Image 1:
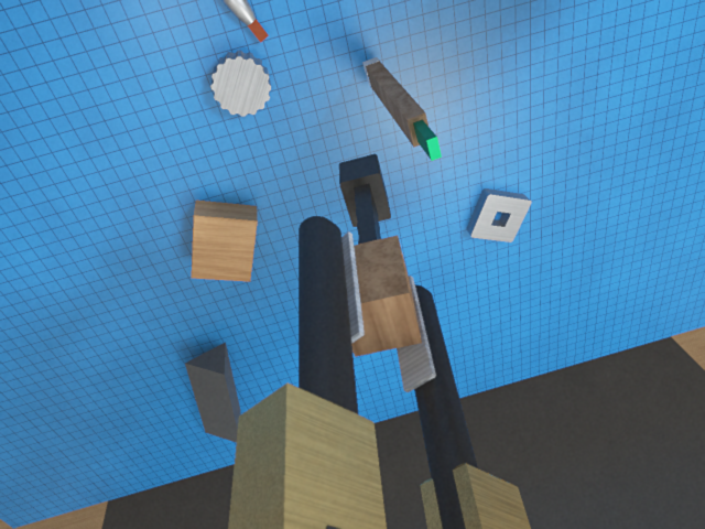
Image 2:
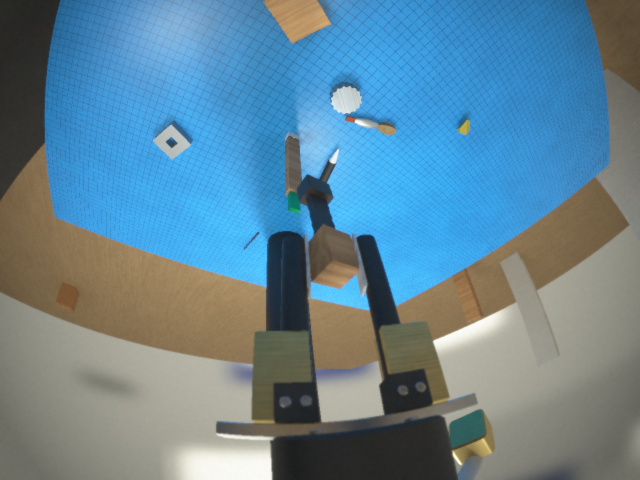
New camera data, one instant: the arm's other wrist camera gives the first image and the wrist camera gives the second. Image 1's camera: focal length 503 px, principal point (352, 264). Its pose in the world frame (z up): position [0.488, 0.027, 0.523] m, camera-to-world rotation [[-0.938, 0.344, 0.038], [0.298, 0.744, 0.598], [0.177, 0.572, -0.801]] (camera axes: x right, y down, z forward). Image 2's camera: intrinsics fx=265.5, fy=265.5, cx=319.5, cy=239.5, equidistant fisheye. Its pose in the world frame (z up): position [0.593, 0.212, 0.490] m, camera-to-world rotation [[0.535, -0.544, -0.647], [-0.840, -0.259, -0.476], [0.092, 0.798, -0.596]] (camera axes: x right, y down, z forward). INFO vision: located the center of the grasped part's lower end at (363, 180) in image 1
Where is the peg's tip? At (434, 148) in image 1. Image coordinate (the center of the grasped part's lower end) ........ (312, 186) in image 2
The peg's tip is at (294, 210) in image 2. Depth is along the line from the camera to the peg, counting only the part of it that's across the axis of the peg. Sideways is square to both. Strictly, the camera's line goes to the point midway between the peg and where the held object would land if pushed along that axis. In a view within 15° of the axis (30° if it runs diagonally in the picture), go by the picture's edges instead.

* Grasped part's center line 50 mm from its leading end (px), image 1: (371, 249)
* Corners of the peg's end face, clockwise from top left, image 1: (426, 140), (437, 136), (441, 157), (431, 160)
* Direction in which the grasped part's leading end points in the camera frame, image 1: [-0.04, -0.61, 0.79]
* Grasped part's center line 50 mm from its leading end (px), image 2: (324, 229)
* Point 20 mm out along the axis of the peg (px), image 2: (295, 228)
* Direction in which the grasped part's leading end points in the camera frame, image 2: [-0.17, -0.71, 0.68]
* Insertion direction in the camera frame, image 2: [-0.09, -0.80, 0.60]
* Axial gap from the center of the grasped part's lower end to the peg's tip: 2.0 mm
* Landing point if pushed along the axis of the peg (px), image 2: (312, 185)
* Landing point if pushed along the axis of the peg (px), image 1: (362, 178)

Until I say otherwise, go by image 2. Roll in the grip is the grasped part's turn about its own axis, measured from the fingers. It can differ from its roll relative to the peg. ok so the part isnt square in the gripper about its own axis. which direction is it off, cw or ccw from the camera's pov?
cw

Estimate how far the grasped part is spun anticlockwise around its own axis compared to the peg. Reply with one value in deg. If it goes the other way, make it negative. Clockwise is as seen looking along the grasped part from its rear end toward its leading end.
-3

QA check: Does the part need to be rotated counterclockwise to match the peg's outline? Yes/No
Yes

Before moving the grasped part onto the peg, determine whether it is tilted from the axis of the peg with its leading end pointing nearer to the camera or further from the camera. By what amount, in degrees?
Further, 7°

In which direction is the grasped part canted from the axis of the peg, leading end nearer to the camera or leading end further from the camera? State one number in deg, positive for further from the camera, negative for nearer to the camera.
7

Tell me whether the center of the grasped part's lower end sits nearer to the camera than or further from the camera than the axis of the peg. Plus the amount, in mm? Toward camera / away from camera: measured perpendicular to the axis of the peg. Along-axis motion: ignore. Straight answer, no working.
Nearer, 28.2 mm

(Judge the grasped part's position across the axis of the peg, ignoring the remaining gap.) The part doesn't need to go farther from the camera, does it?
Yes, it does.

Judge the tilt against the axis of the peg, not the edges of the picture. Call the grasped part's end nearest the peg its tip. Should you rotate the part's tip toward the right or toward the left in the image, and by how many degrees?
Toward the right, 5°

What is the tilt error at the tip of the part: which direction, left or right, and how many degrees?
Left, 5°
